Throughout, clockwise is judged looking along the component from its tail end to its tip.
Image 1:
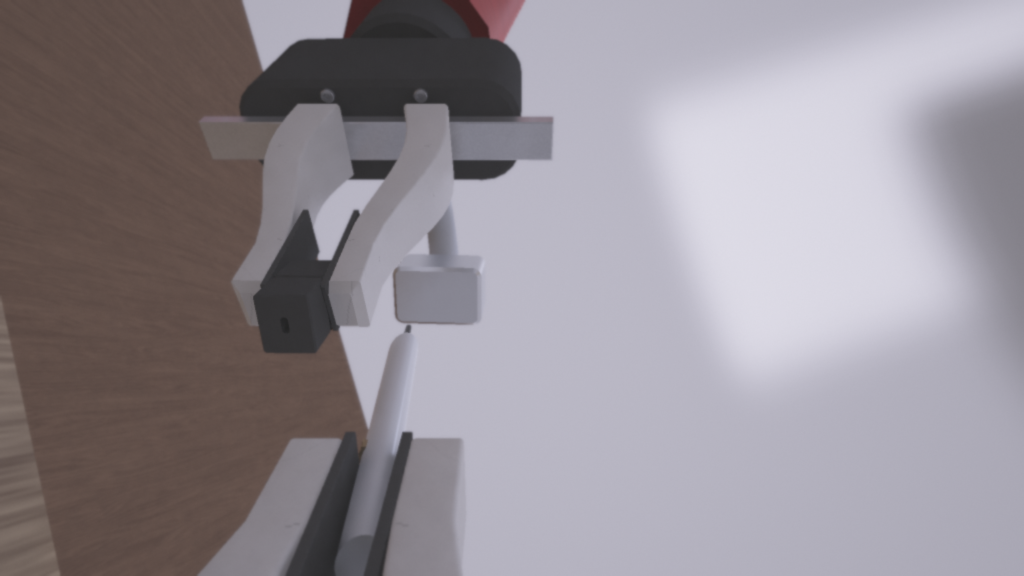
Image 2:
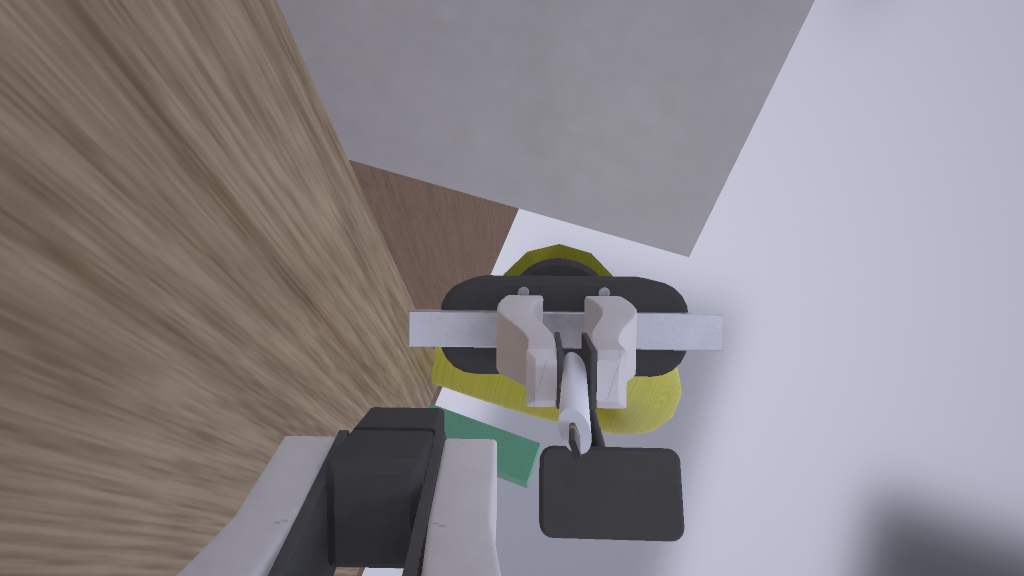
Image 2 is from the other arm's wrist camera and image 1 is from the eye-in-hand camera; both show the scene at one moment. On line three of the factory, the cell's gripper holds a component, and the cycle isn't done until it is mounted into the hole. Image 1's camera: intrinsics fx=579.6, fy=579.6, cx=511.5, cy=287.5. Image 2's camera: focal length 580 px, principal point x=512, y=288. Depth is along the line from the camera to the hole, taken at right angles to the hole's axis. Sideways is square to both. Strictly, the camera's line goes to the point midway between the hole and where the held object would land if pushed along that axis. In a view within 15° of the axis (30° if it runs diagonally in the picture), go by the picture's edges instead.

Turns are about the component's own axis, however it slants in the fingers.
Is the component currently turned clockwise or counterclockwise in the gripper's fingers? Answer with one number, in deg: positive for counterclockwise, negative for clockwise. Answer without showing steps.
-21
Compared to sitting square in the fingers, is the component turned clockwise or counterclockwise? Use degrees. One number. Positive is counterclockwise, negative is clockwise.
-21
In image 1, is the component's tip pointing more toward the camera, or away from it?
Away
